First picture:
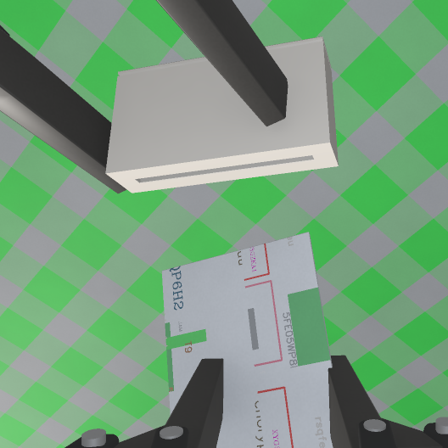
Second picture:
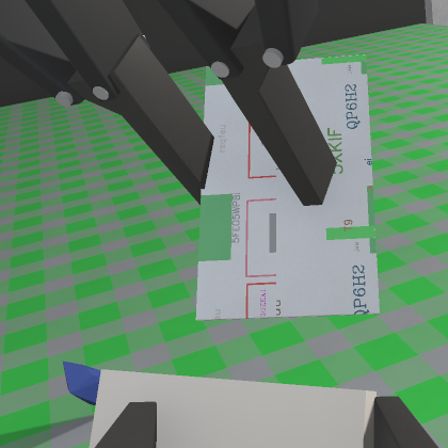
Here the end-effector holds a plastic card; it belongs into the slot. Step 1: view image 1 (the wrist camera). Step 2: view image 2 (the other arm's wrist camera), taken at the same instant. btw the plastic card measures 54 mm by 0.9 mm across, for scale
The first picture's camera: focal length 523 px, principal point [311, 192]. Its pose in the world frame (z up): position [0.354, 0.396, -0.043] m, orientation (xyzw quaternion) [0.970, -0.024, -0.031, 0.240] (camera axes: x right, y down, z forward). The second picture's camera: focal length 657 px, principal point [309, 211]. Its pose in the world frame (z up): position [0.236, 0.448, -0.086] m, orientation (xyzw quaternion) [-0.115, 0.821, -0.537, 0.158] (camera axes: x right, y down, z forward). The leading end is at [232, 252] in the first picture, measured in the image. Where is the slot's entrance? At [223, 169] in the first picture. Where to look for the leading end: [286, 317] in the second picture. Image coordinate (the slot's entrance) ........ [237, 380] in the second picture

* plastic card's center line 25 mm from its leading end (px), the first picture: [241, 328]
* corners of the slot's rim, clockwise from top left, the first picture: [135, 179], [312, 155], [314, 159], [140, 183]
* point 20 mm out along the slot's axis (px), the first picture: [221, 232]
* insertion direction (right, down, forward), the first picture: [-0.05, -0.92, 0.40]
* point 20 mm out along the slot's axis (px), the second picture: [245, 301]
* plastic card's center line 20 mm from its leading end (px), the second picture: [286, 251]
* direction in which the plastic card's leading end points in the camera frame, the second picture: [0.02, 0.94, -0.33]
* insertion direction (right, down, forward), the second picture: [-0.08, 0.96, -0.26]
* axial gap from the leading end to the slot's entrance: 0.0188 m
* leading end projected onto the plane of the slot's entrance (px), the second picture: [280, 383]
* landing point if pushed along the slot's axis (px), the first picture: [233, 199]
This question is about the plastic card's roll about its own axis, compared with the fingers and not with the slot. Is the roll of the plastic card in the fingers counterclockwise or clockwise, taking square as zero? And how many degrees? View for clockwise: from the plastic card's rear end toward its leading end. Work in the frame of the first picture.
23° counterclockwise
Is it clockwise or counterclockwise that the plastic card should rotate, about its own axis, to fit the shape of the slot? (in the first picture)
clockwise
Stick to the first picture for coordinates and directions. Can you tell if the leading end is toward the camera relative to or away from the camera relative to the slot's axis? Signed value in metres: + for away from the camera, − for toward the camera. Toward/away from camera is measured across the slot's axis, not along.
0.0231
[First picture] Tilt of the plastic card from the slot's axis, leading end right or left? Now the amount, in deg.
7° left
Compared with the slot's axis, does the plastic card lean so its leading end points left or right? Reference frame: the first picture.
left
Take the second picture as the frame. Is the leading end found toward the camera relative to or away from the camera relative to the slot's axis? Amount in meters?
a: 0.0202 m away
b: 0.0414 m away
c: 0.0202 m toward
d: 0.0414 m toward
a
